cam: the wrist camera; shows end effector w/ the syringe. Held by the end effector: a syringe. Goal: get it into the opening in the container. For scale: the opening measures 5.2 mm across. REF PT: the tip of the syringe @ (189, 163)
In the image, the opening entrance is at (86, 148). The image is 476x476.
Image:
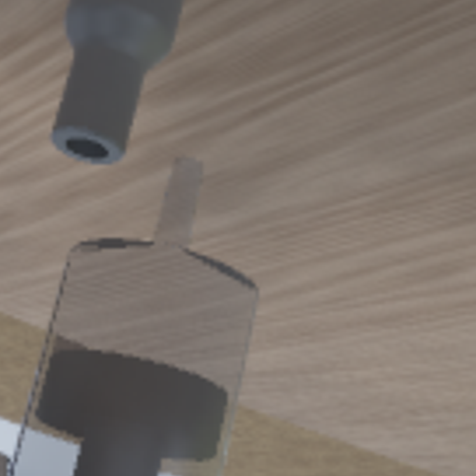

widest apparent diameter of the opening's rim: 45 px
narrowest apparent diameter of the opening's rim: 18 px
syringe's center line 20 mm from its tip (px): (147, 341)
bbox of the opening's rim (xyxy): [65, 137, 108, 158]
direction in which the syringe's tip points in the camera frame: [0.24, -0.87, 0.44]
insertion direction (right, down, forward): [0.23, -0.87, 0.44]
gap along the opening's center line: 3.0 mm
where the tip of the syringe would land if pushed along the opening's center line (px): (194, 138)

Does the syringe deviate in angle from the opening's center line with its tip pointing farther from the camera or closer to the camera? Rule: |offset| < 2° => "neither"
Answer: neither

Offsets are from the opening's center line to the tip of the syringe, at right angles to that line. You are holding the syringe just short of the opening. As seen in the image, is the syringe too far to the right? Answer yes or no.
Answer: Yes

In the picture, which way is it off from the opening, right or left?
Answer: right

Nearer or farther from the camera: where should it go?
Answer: farther

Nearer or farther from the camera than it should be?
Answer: nearer
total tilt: 0°
